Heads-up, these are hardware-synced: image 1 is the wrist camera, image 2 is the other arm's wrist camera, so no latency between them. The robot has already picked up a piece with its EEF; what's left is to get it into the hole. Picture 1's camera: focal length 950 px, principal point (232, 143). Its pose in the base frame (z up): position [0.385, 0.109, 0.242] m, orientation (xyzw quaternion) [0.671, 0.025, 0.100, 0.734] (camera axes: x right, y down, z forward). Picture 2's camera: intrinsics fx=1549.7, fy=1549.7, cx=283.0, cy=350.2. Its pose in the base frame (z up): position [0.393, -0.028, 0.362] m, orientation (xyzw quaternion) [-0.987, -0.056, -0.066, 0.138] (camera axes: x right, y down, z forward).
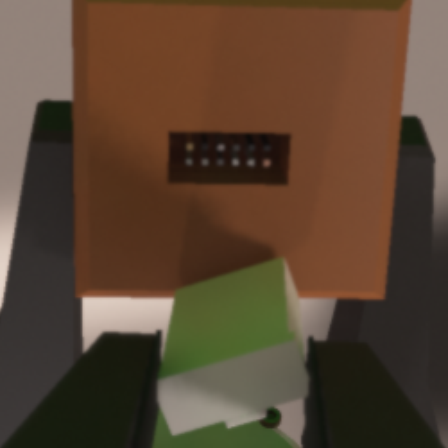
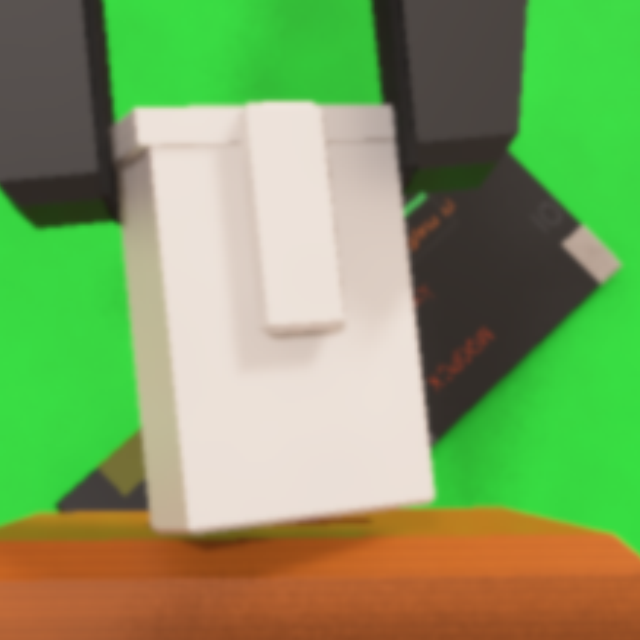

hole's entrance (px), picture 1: (229, 158)
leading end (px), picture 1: (237, 293)
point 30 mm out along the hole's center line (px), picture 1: (248, 254)
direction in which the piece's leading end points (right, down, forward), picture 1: [0.03, -0.29, 0.96]
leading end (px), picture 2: (293, 518)
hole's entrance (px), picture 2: (259, 522)
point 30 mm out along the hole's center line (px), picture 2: (255, 93)
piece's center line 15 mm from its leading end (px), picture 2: (266, 259)
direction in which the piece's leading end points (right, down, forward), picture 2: [0.10, 0.99, -0.06]
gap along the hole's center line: 1.1 mm
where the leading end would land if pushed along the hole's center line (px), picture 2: (293, 537)
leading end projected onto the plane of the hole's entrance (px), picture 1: (236, 290)
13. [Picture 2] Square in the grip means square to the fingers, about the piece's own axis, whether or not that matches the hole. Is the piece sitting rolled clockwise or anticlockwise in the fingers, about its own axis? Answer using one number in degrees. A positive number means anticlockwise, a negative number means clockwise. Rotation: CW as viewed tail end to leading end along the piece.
21
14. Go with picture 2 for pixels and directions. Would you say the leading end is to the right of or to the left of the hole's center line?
right
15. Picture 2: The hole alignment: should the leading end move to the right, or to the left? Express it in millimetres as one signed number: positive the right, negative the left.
-2.1
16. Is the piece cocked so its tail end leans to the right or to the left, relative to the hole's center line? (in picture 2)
left
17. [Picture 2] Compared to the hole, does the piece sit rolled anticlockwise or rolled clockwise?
anticlockwise
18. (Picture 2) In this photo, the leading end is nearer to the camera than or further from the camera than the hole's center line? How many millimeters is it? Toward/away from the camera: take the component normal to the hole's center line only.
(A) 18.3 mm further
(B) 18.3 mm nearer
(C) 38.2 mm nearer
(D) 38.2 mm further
B
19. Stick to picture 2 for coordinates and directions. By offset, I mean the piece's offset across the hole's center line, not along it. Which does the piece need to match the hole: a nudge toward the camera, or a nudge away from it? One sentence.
It needs a nudge away from the camera.
